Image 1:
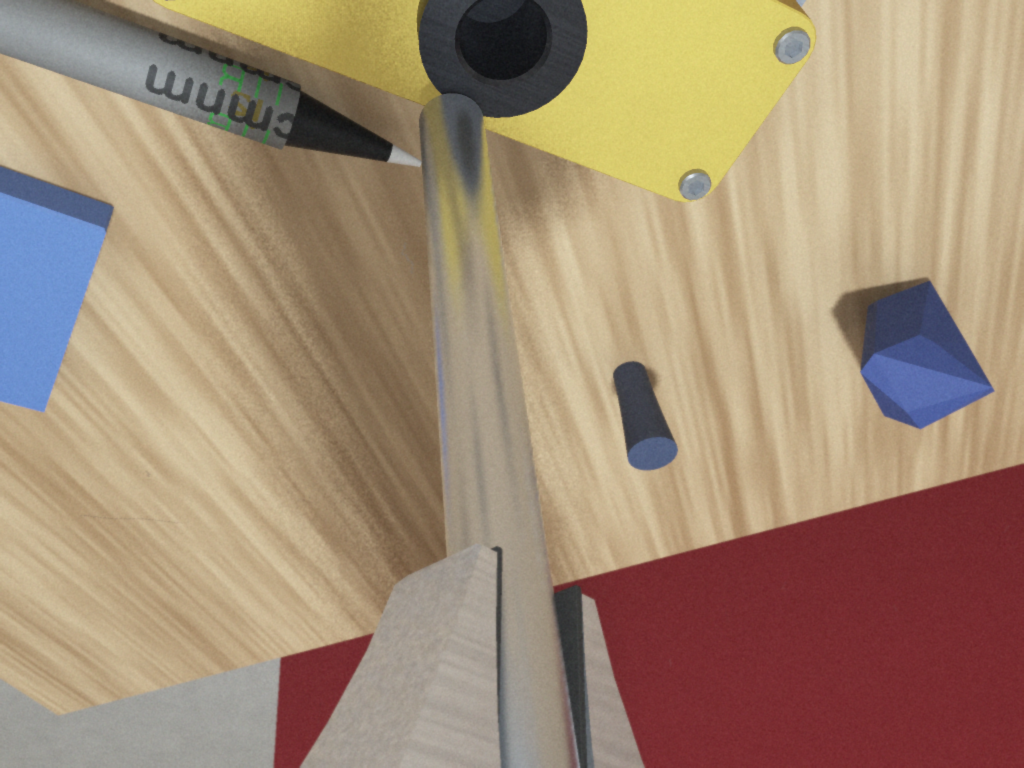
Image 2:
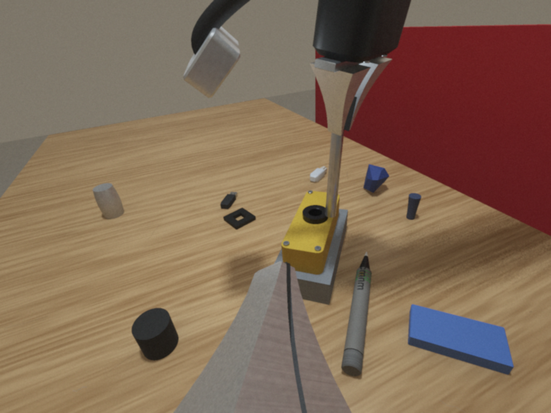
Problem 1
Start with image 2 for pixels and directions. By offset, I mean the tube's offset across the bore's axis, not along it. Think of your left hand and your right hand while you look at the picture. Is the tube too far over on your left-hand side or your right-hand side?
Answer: It's too far over on the right-hand side.
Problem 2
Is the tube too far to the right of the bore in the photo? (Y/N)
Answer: Y
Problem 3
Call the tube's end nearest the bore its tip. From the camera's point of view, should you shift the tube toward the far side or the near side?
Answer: The far side
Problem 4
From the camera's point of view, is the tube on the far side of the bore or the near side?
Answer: The near side
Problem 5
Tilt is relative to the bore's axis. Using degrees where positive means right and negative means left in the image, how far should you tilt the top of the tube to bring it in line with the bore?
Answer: -3°
